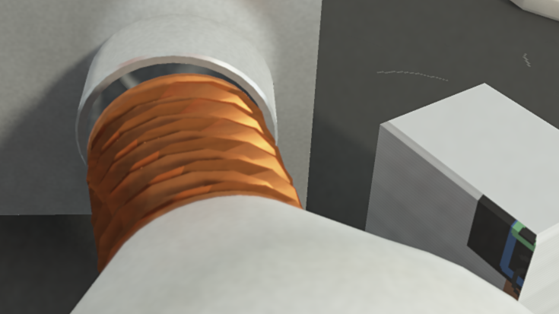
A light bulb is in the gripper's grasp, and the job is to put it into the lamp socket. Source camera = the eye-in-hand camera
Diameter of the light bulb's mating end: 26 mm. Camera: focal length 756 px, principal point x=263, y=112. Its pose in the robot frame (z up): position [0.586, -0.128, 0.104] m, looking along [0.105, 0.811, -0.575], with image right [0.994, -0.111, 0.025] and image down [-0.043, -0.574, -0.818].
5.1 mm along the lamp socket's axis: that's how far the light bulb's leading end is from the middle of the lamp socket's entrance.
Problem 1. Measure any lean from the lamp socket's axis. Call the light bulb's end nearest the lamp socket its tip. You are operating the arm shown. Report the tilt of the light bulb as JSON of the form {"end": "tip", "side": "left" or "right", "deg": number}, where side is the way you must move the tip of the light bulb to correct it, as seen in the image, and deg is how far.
{"end": "tip", "side": "right", "deg": 13}

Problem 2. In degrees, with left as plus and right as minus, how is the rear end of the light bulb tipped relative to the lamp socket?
-13°

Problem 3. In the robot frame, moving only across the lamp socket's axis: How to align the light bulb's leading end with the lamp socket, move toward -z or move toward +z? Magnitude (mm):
-z, 2.8 mm

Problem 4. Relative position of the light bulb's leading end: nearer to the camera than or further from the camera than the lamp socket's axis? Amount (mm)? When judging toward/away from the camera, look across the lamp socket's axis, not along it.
nearer, 2.9 mm

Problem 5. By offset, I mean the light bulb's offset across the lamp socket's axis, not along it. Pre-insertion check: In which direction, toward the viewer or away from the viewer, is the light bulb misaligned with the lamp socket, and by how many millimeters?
Toward the viewer, 2.9 mm

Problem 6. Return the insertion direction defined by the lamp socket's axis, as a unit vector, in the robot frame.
[0.07, 1.00, 0.00]

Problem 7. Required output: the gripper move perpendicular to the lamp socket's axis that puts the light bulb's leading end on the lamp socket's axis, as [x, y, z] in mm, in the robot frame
[-0.3, 0.0, -2.8]

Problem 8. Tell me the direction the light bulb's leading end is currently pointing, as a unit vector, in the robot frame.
[-0.15, 0.99, 0.01]

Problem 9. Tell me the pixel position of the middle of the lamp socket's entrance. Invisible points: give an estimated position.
x=177, y=140

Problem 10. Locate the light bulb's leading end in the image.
x=176, y=146

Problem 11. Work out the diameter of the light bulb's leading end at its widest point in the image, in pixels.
168 px

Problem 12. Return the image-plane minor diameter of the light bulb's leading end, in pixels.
130 px

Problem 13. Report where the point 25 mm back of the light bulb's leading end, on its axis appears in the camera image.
x=214, y=276

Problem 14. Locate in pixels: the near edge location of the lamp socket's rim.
x=183, y=63

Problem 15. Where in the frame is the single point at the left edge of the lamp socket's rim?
x=85, y=132

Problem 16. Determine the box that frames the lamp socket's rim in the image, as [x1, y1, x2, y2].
[85, 63, 266, 206]

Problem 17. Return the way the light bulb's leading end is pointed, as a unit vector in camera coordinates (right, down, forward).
[-0.26, -0.57, 0.78]

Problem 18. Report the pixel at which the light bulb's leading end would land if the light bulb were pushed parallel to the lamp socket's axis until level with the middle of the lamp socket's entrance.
x=178, y=124

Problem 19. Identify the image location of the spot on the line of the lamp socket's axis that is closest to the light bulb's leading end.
x=175, y=161

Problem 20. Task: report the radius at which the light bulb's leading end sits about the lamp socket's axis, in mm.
2.9 mm
